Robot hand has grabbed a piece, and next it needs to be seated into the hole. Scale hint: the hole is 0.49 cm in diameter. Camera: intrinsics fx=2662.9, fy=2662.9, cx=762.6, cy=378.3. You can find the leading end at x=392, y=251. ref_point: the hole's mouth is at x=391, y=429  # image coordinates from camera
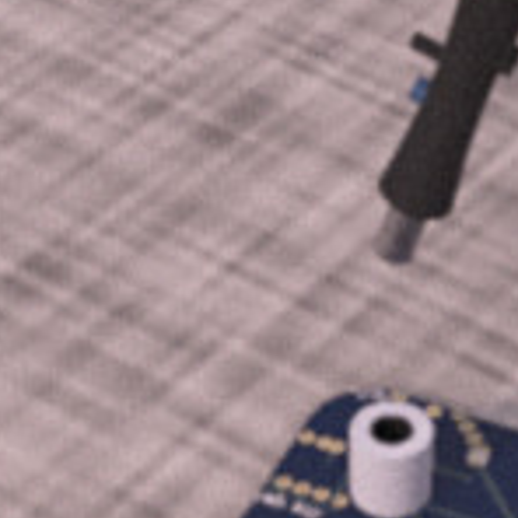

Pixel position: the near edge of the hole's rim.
x=391, y=445

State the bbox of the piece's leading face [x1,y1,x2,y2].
[372, 237, 412, 265]

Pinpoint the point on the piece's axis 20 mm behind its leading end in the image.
x=453, y=104

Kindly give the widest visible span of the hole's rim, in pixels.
46

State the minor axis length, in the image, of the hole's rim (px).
32

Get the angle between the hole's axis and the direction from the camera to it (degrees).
45

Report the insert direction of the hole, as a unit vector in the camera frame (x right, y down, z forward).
[-0.11, 0.73, 0.68]

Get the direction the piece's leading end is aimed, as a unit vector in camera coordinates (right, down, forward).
[-0.38, 0.69, 0.62]

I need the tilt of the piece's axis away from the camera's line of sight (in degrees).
51

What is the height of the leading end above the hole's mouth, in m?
0.0228

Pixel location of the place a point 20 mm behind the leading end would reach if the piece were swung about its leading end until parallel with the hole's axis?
x=394, y=95

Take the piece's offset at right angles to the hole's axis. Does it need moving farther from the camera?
No.

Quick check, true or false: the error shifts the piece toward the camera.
False

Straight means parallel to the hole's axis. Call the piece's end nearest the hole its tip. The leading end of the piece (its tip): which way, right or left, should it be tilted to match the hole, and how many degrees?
Right, 17°

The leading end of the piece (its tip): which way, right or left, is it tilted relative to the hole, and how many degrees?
Left, 17°
